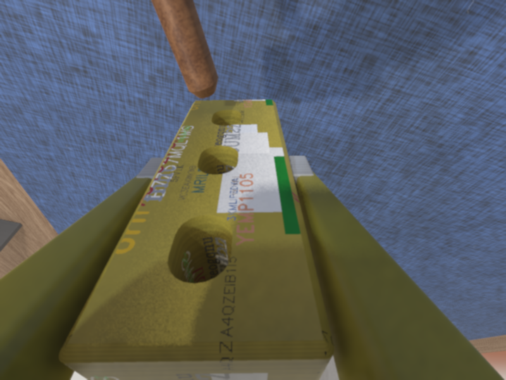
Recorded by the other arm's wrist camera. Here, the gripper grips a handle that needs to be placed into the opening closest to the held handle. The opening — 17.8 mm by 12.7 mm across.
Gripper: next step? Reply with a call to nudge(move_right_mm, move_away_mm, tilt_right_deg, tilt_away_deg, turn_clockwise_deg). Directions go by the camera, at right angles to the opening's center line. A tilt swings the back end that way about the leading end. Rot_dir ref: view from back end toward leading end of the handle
nudge(7.1, -1.3, 14, 1, -5)

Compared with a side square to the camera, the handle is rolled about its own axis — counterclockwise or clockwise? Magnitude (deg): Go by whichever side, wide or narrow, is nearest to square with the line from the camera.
clockwise, 19 deg
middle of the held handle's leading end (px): (207, 93)
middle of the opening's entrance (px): (226, 117)
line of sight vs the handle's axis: 74 deg
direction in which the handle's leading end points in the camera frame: [0.24, 0.73, 0.64]
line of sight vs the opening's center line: 68 deg
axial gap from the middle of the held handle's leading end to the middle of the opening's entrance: 10 mm
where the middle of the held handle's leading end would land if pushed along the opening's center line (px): (210, 117)
